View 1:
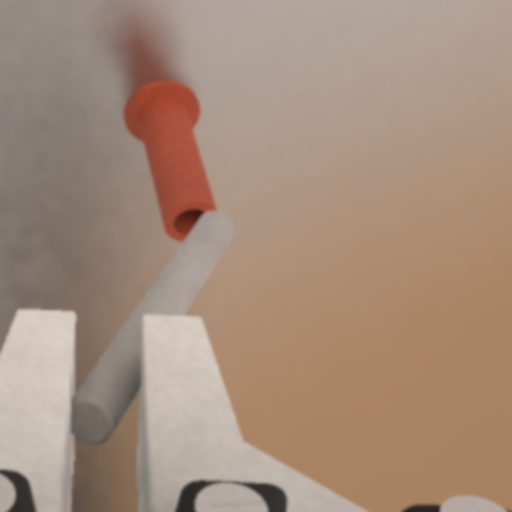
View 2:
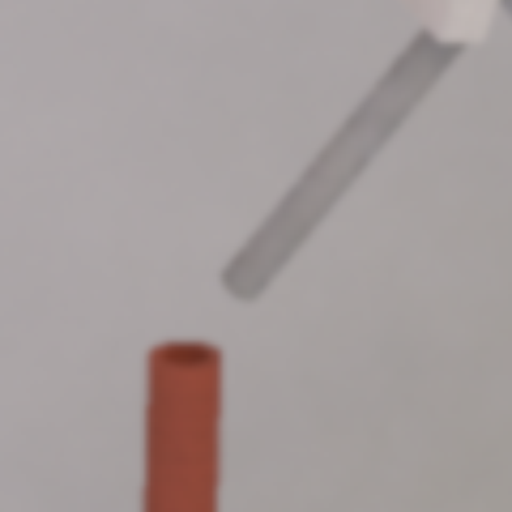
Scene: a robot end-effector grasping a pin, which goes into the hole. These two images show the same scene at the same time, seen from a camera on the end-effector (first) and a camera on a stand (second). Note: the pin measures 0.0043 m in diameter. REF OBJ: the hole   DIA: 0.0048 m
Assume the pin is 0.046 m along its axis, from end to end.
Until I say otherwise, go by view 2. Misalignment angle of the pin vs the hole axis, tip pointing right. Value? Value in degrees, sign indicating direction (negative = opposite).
-34
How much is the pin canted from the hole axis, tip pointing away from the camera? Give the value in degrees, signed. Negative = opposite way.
6
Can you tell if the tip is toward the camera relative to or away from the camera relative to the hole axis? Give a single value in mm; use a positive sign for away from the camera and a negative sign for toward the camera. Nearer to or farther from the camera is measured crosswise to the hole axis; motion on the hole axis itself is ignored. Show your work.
View 2: tip at (236, 288), hole at (185, 355)
View 1: tip at (216, 226), hole at (191, 222)
Let g be the gap along the axis, d the offset away from view 2's camera, and s the offset to the right in view 2
s ≈ 4.8 mm
In view 2 it looks 6.4 mm out along the axis: 0.92 g + 0.4 d = 6.4
In view 1 it looks 2.7 mm across the axis (right is positive): -0.71 d - 0.7 s = 2.7
Solving: g = 10.7 mm, d = -8.5 mm
Answer: -8.5
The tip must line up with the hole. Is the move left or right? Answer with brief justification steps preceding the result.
Tip at (236, 288), hole at (185, 355)
Gap along the axis ≈ 10.7 mm
Pushed straight in, it lands at (233, 390)
Its miss has a component of 49.3 px right
Scale that way ≈ 10.23 px/mm
Offset = 49.3 / 10.23 = 4.8 mm
Answer: Left
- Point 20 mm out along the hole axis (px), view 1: (224, 343)
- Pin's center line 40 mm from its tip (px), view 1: (110, 387)
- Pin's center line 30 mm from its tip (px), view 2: (422, 63)
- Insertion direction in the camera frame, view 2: [-0.07, 0.96, 0.25]
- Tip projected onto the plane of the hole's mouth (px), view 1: (198, 166)
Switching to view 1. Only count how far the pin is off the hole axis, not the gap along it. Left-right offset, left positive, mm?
-2.8 mm
